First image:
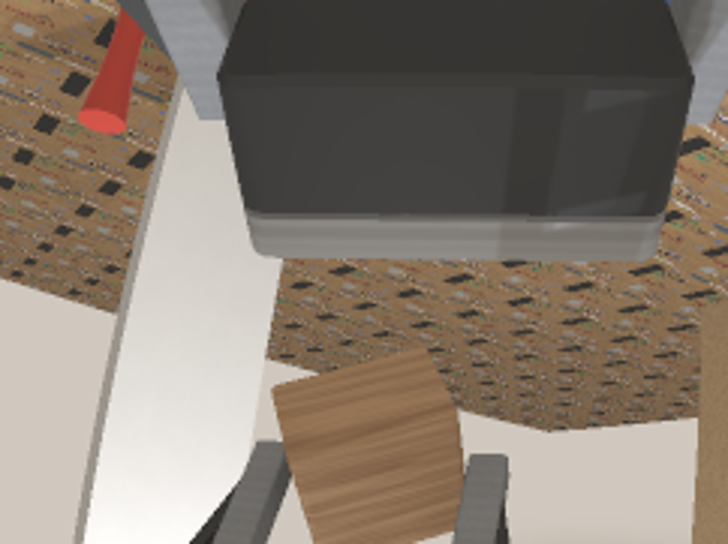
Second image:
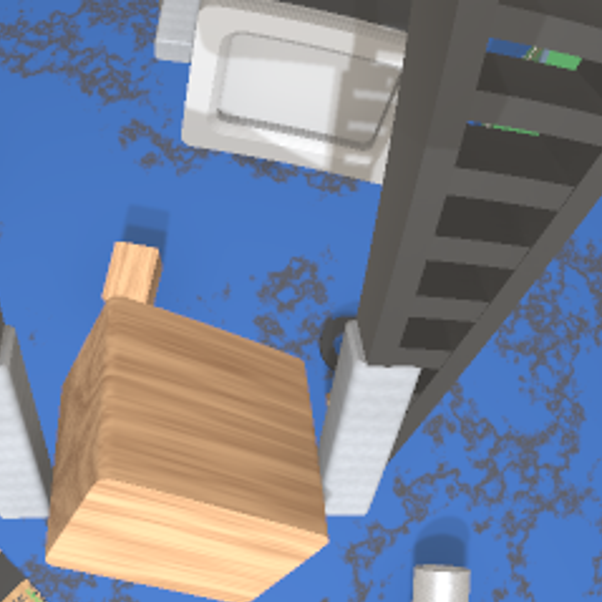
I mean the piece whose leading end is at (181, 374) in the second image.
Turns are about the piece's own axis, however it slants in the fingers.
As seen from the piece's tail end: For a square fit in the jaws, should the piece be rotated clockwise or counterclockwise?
Counterclockwise
